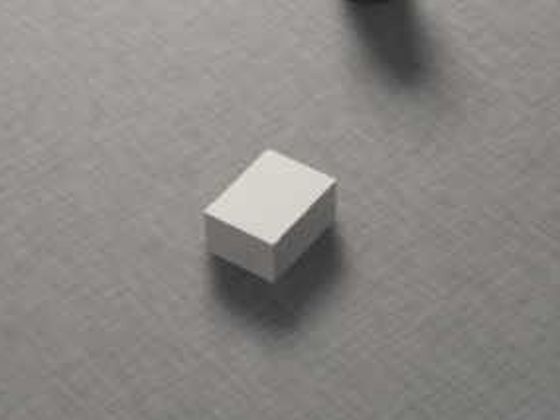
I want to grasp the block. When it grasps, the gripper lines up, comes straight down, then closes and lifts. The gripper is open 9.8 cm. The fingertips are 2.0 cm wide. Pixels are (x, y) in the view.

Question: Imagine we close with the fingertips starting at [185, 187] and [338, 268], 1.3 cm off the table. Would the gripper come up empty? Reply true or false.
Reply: false
